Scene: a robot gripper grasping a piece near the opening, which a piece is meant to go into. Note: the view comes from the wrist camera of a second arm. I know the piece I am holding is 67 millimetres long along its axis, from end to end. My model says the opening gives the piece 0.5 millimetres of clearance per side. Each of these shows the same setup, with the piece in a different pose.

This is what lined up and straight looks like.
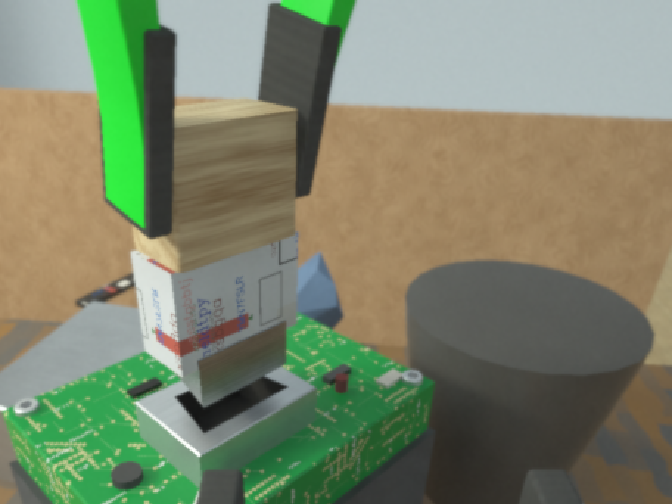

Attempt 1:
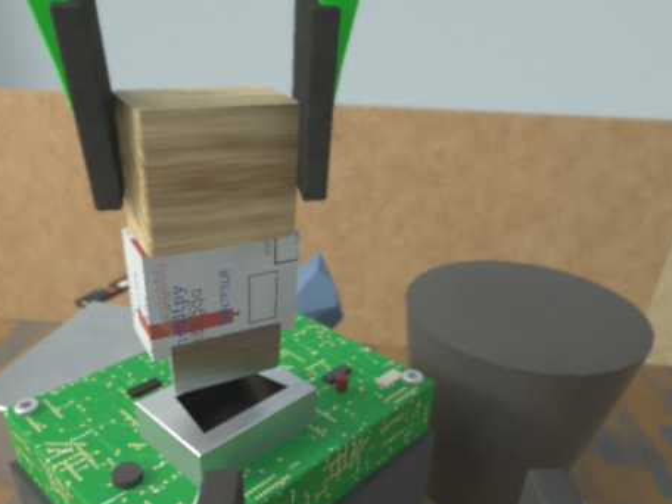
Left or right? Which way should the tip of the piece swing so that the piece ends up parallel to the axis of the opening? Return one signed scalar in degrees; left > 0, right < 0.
-2
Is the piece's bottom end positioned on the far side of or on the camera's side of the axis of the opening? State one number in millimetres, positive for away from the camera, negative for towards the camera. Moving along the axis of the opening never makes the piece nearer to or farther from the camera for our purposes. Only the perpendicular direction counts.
-0.4
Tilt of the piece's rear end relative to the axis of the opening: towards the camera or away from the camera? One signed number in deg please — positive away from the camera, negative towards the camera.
-2
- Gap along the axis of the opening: 10.8 mm

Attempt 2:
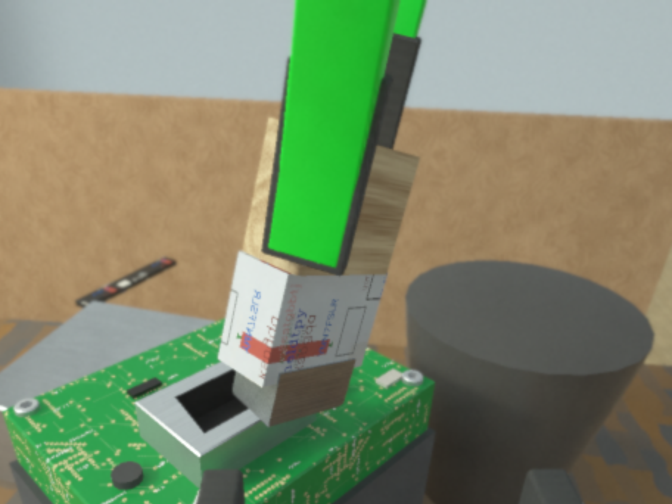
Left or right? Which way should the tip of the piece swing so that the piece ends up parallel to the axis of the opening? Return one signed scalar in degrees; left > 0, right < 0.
-13
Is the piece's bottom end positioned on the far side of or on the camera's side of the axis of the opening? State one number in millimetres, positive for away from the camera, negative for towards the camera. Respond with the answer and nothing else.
-10.5
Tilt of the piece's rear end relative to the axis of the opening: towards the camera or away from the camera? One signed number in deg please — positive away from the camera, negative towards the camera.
+11
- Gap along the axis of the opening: 4.6 mm
